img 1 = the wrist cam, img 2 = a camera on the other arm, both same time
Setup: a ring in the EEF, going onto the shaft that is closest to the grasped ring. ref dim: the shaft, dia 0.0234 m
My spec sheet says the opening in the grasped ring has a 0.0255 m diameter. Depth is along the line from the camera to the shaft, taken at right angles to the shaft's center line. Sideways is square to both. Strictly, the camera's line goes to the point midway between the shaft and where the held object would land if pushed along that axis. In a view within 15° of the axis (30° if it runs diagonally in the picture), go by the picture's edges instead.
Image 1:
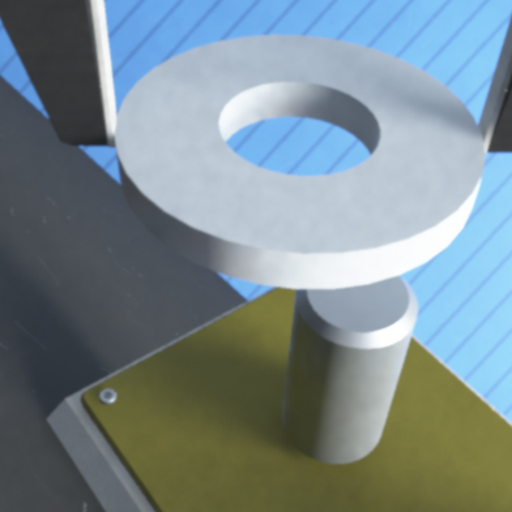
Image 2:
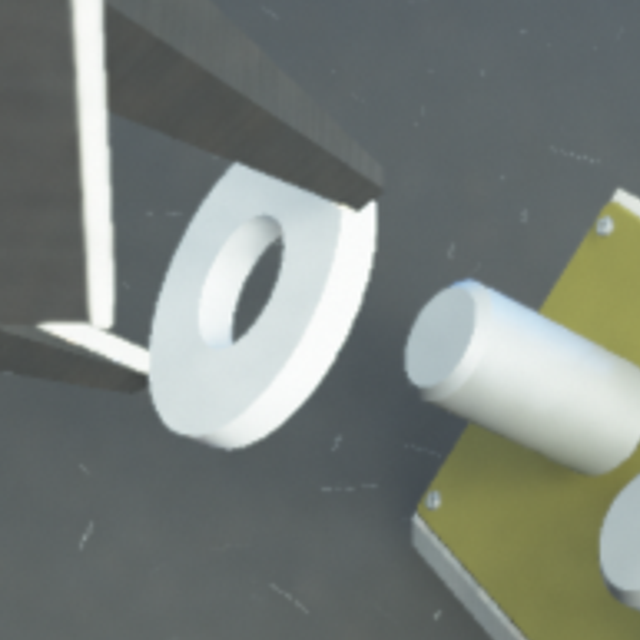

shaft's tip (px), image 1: (358, 292)
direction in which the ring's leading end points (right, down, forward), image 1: [-0.05, 0.70, 0.71]
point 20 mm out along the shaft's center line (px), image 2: (355, 294)
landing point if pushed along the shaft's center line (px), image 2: (391, 353)
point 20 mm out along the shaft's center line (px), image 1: (374, 214)
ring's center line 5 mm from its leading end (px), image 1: (299, 136)
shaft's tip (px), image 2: (440, 336)
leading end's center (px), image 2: (272, 297)
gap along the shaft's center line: 28 mm
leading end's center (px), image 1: (296, 161)
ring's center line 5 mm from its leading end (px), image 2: (250, 286)
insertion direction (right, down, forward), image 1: [-0.05, 0.70, 0.71]
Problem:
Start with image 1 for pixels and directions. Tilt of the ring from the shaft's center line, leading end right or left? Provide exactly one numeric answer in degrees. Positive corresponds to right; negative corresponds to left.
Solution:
0
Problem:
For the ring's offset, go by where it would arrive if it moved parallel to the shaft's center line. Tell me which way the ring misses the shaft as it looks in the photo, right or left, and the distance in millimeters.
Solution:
Left, 14 millimeters
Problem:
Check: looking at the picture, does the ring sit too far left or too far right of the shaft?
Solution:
Too far left
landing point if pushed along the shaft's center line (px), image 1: (284, 277)
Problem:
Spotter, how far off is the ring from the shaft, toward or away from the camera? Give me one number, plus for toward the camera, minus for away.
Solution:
-1 mm
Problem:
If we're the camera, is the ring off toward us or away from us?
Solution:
away from us
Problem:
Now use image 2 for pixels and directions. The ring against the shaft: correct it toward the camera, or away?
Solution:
toward the camera
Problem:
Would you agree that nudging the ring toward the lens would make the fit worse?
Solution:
No
